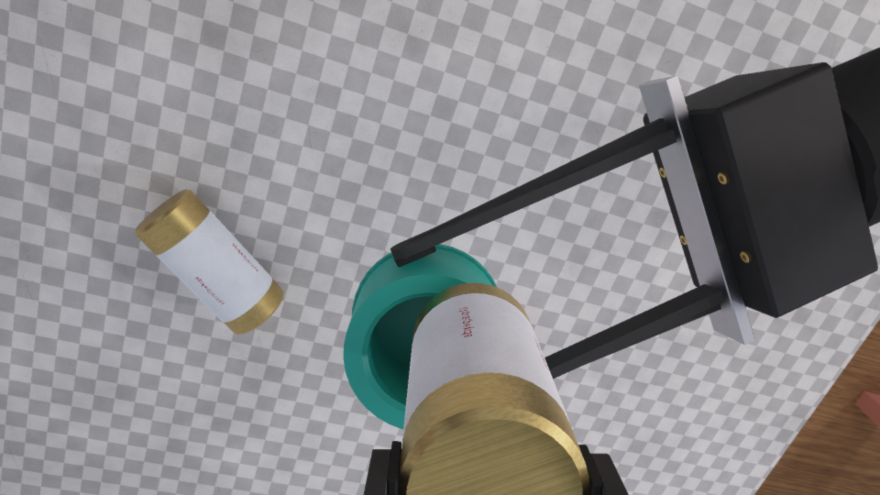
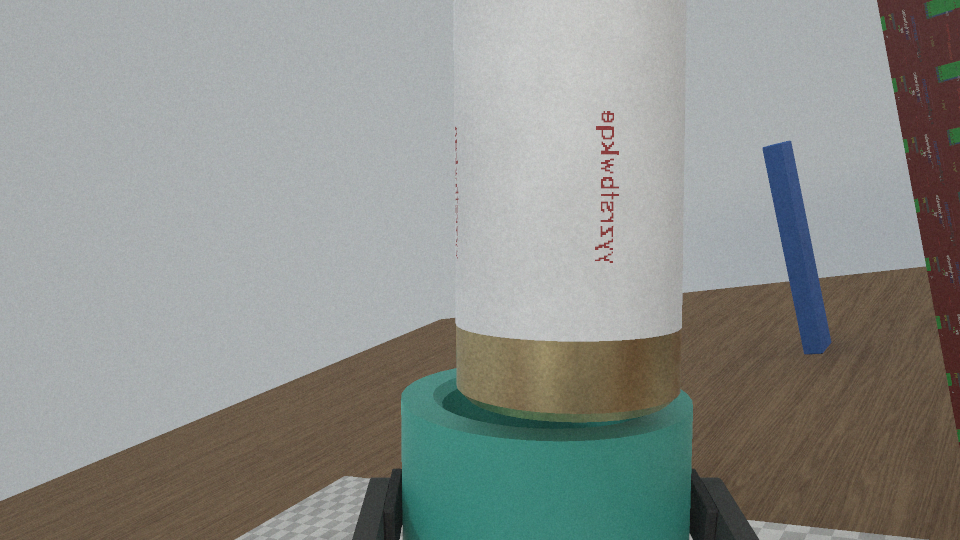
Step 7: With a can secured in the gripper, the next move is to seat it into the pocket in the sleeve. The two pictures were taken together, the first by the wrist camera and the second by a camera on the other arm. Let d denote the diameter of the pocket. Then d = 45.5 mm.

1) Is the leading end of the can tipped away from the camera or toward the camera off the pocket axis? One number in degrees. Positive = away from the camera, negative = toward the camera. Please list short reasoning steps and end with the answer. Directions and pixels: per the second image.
Leading end at [566, 393]
50 mm back along its center line: [567, 135]
If it were straight, that would be at [569, 134]
The difference has a component of 0.6 px away from the camera
At about 0.54 px/mm, that's 0.6 / 0.54 = 1.1 mm
Its rear end leans asin(1.1 / 50) = 1° that way, so its leading end points toward the camera
Answer: -1
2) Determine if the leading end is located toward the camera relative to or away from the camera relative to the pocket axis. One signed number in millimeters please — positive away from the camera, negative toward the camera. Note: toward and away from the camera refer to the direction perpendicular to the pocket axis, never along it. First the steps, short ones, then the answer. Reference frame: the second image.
The second image: leading end at [566, 393], pocket at [544, 393]
The first image: leading end at [472, 337], pocket at [428, 356]
Let g be the gap along the axis, d the offset away from the second image's camera, and s the offset to the right in the second image
s ≈ 4.6 mm
In the second image it looks 0.0 mm out along the axis: 0.96 g + 0.26 d = 0.0
In the first image it looks 16.1 mm across the axis (right is positive): -0.97 d - 0.25 s = 16.1
Solving: g = 4.8 mm, d = -17.8 mm
Answer: -17.8
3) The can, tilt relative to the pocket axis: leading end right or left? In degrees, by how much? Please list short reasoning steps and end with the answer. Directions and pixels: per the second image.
Leading end at [566, 393]
50 mm back along its center line: [567, 135]
If it were straight, that would be at [569, 134]
The difference has a component of 2.0 px left
At about 5.31 px/mm, that's 2.0 / 5.31 = 0.4 mm
Its rear end leans asin(0.4 / 50) = 0° that way
Answer: 0°
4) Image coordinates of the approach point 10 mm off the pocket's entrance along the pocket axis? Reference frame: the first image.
[428, 367]
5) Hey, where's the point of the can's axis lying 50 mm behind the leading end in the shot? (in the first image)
[481, 404]
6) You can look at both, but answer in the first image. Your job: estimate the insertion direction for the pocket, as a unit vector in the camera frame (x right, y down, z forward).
[-0.02, -0.23, 0.97]
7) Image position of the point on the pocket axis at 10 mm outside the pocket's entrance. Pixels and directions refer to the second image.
[544, 349]
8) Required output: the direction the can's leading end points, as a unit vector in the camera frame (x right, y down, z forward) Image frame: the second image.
[0.00, 1.00, 0.07]
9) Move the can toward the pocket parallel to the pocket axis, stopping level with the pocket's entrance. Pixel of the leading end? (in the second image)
[566, 418]
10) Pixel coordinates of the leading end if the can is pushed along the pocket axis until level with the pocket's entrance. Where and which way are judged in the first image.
[471, 332]
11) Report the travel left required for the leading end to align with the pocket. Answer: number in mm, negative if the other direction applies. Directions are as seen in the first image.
16.8
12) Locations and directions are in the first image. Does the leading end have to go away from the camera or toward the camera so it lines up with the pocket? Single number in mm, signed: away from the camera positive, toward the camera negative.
7.5
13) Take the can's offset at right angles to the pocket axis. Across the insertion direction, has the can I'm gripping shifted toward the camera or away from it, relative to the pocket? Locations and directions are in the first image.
It has shifted toward the camera.
